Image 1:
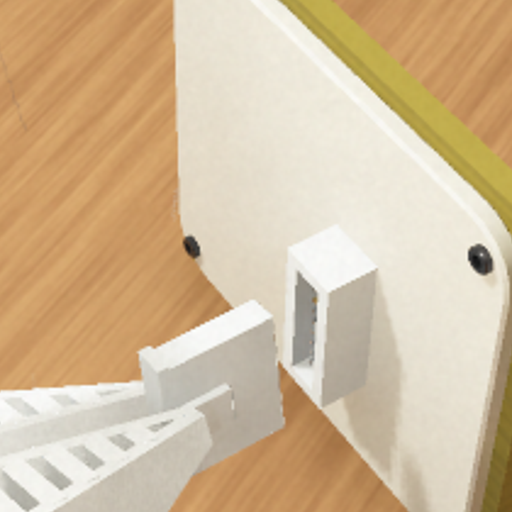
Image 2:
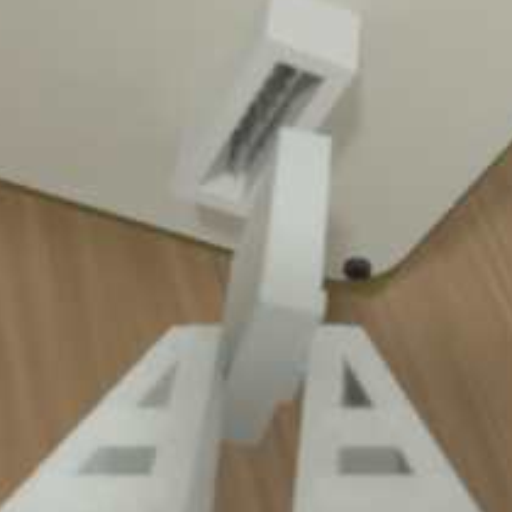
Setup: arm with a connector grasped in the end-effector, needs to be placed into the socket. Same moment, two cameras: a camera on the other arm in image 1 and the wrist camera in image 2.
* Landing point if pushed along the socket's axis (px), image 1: [315, 340]
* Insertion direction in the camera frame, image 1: [0.83, -0.42, 0.38]
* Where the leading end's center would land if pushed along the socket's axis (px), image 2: [285, 140]
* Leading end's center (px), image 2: [278, 200]
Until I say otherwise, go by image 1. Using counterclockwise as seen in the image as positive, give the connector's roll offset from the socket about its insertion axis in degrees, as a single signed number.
10
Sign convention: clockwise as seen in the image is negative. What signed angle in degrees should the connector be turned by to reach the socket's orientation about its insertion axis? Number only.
-10
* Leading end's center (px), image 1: [270, 363]
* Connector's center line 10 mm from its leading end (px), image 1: [215, 392]
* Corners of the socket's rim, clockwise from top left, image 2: [277, 59], [326, 78], [241, 203], [196, 188]
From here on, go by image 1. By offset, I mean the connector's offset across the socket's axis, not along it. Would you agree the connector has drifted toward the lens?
Yes
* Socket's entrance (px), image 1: [304, 331]
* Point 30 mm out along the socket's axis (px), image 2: [220, 392]
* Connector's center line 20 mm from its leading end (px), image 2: [258, 379]
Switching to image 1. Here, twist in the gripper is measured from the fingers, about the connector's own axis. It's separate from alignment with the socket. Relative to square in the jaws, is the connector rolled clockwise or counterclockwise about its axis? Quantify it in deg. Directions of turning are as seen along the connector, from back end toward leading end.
Clockwise, 18 deg
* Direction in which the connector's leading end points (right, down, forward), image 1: [0.83, -0.42, 0.38]
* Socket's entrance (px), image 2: [257, 136]
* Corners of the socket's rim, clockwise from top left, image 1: [296, 268], [318, 292], [312, 390], [291, 366]
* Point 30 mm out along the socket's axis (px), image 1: [138, 416]
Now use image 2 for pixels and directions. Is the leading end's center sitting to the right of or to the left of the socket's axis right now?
Right
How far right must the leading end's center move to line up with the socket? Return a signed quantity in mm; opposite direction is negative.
-3.2
